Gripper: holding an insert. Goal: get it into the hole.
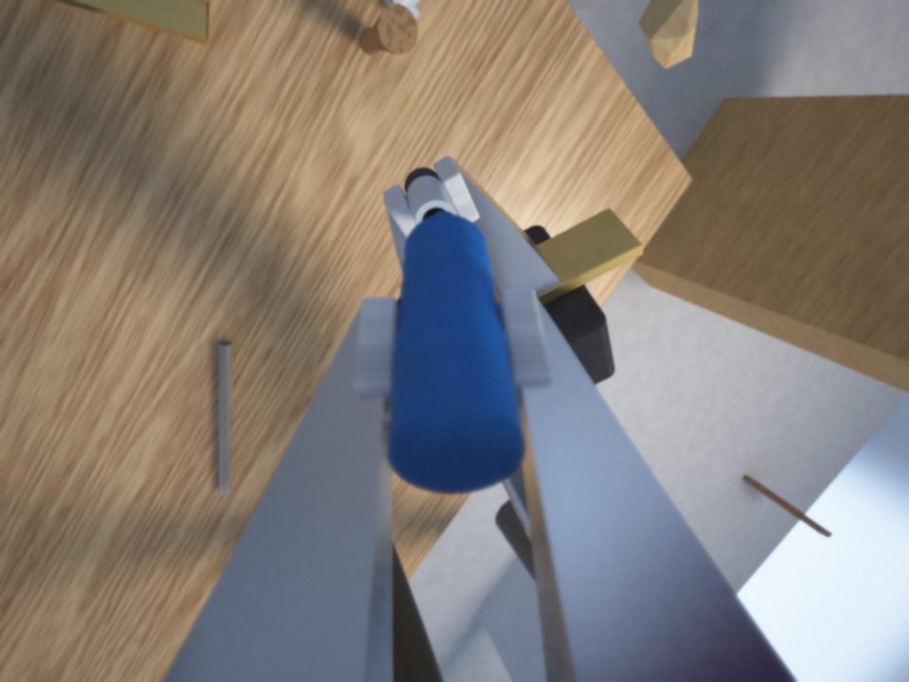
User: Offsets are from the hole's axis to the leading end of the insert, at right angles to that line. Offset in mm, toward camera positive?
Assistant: 4.6 mm

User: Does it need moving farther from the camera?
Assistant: Yes.

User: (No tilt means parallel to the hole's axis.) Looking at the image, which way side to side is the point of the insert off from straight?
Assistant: Right

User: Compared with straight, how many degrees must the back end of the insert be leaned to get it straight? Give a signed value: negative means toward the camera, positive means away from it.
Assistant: +7°

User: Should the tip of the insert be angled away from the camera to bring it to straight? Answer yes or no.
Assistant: no

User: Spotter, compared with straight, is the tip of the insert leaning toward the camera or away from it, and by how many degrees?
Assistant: Away from the camera, 7°
